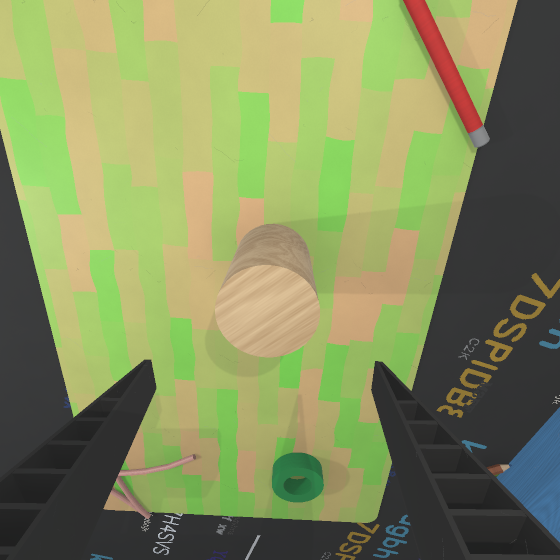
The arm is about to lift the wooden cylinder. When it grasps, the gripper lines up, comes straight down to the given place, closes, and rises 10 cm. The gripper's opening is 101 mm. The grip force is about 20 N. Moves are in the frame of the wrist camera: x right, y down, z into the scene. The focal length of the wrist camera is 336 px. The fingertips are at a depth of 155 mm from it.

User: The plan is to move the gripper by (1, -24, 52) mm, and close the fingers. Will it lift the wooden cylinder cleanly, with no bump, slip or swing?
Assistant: Yes.

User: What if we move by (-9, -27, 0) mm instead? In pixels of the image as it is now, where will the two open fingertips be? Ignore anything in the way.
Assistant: (135, 316) and (354, 317)

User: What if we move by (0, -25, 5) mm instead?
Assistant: (157, 319) and (370, 321)

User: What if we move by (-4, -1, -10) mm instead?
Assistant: (135, 379) and (370, 380)

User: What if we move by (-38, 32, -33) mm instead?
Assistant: (16, 486) and (293, 490)

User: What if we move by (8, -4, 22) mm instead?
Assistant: (184, 355) and (376, 356)

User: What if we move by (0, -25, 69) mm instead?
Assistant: (192, 308) and (344, 308)

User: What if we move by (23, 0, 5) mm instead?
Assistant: (205, 371) and (418, 372)
